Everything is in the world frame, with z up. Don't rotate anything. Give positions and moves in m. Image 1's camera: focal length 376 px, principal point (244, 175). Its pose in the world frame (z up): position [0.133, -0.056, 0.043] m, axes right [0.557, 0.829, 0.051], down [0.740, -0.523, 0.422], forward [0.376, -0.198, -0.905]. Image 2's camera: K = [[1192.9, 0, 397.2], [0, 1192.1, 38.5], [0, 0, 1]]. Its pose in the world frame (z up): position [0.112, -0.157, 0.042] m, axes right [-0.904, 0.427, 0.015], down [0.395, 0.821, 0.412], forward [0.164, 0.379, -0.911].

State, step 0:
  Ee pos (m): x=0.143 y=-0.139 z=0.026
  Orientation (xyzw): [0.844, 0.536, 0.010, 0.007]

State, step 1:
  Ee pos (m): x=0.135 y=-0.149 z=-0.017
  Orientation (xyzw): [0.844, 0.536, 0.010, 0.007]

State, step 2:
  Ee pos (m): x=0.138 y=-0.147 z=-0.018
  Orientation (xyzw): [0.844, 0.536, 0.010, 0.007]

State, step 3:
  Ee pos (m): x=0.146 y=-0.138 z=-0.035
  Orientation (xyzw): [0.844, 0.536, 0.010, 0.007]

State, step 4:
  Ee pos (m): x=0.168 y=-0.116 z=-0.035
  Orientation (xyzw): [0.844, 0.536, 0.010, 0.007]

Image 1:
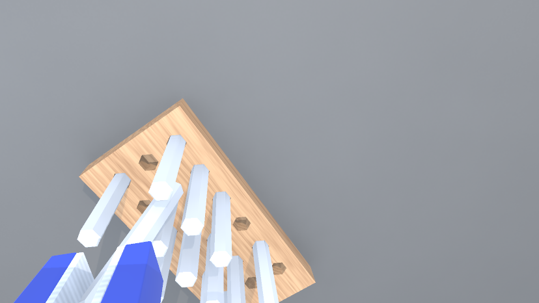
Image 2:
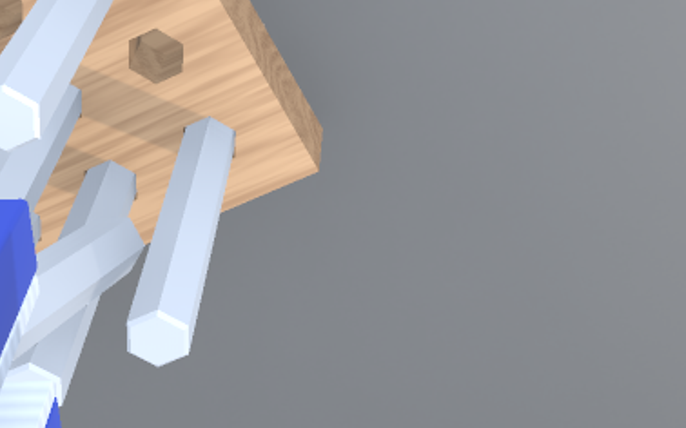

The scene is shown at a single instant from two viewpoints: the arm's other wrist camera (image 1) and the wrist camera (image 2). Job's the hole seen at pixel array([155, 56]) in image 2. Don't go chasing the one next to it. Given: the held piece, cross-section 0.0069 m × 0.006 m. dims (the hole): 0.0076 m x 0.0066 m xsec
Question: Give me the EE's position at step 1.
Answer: x=0.135 y=-0.149 z=-0.017
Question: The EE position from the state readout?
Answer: x=0.168 y=-0.116 z=-0.035
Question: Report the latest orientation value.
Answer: [0.844, 0.536, 0.010, 0.007]
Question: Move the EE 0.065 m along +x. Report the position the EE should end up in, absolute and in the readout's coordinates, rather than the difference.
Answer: x=0.233 y=-0.116 z=-0.035
